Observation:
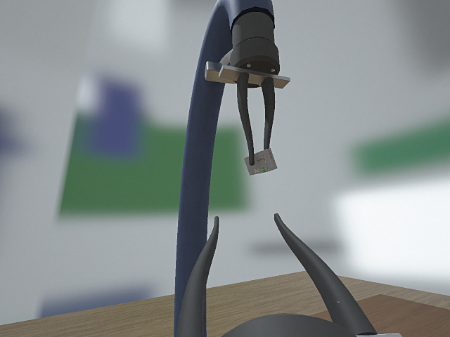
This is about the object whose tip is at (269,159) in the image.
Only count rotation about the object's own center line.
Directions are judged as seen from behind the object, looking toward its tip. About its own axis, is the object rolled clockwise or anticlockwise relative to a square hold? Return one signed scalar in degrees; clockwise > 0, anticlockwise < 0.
19.9
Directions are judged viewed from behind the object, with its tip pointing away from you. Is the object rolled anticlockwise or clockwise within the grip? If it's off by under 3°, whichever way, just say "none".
Clockwise
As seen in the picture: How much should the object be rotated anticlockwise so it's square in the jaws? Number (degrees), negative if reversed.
-19.9
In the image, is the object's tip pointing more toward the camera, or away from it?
Toward
